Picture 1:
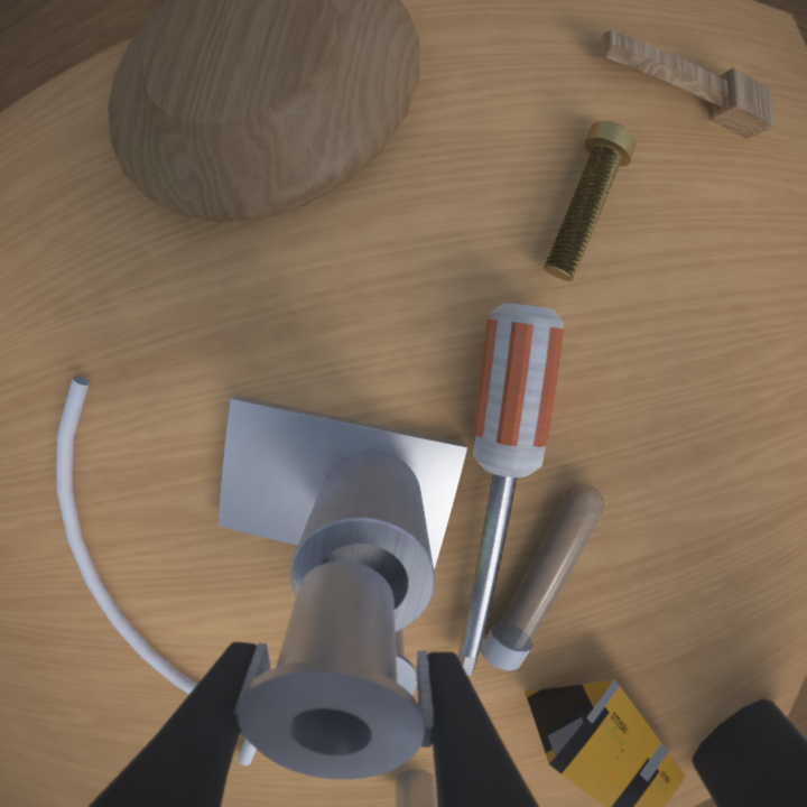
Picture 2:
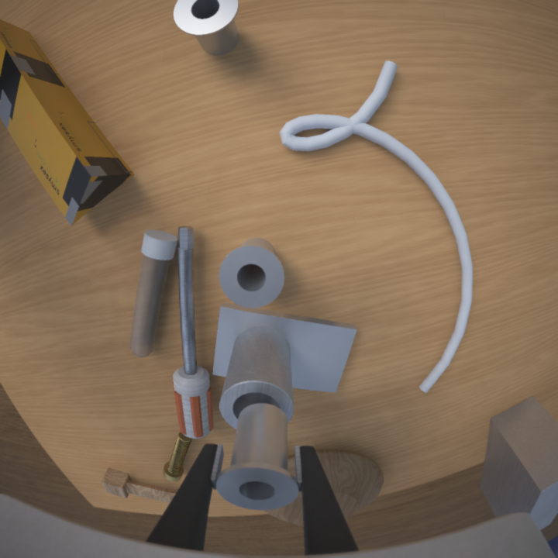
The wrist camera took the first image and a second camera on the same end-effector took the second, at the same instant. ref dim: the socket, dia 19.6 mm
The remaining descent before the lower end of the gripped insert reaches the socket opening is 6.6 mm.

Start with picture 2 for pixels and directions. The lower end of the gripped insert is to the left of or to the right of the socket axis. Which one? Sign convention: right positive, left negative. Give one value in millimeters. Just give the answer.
3.0

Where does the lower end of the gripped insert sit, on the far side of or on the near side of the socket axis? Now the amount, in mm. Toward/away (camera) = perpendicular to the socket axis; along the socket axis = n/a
Near side, 0.4 mm
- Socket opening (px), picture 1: (362, 583)
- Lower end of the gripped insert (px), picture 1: (345, 601)
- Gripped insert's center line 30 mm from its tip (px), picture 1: (332, 715)
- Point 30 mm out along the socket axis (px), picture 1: (352, 684)
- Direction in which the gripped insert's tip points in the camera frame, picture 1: [-0.04, -0.19, 0.98]
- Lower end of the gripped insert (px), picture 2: (262, 421)
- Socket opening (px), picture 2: (256, 410)
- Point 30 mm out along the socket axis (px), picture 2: (251, 467)
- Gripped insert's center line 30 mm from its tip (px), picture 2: (257, 482)
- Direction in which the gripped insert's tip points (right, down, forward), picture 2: [0.02, -0.32, 0.95]
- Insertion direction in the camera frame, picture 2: [0.00, -0.32, 0.95]
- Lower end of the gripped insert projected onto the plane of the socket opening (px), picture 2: (263, 410)
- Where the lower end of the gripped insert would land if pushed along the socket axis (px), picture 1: (347, 583)
